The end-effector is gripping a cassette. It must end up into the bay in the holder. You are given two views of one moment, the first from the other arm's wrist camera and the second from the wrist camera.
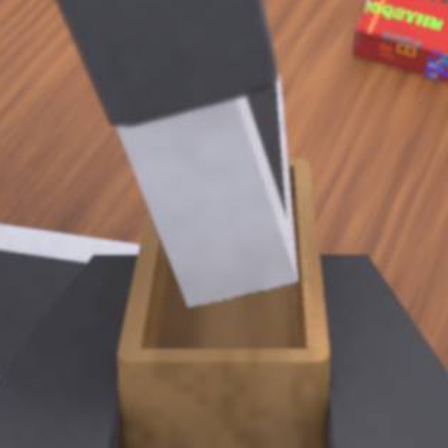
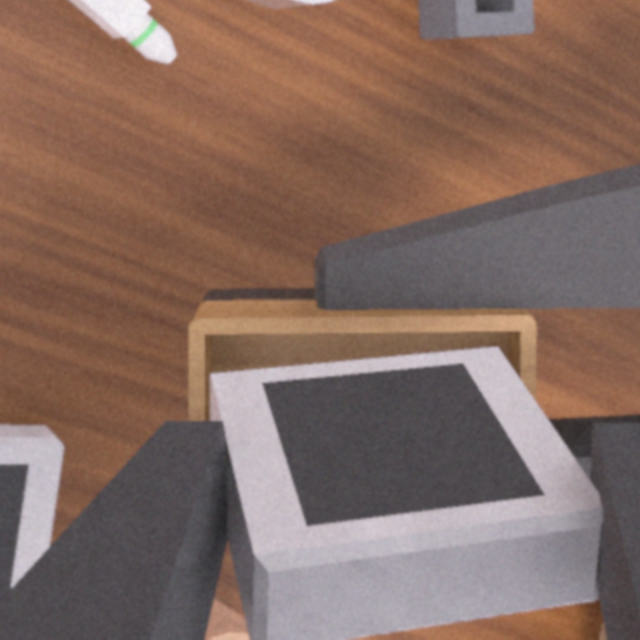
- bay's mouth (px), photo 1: [229, 242]
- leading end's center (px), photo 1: [243, 187]
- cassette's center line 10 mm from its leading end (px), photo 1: [221, 127]
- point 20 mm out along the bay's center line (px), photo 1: [228, 99]
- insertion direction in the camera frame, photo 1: [0.00, 0.97, 0.22]
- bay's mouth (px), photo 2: [363, 394]
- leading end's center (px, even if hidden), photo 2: [354, 395]
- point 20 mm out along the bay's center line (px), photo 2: [368, 434]
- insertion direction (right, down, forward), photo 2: [-0.06, -0.01, 1.00]
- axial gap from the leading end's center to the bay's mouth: 7.1 mm
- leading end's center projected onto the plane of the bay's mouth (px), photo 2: [353, 382]
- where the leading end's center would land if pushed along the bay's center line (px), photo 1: [243, 237]
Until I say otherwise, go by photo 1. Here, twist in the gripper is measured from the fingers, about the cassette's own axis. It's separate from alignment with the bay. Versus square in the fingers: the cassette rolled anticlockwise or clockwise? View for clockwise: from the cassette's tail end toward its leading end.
clockwise
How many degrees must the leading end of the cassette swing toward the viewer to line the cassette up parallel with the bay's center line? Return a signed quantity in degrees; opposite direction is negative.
+12.2
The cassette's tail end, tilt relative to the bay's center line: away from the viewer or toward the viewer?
toward
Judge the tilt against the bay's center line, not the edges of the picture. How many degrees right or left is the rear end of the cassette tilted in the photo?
15.7° left.
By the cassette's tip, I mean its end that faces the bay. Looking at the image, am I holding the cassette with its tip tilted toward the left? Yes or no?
No
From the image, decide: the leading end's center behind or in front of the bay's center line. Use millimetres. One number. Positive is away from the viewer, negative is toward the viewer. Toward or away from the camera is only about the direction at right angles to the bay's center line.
+1.5
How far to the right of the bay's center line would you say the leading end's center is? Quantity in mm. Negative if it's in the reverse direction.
+1.8
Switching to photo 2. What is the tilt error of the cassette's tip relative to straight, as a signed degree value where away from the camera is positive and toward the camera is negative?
-16.8°
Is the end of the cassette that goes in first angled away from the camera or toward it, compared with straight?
toward
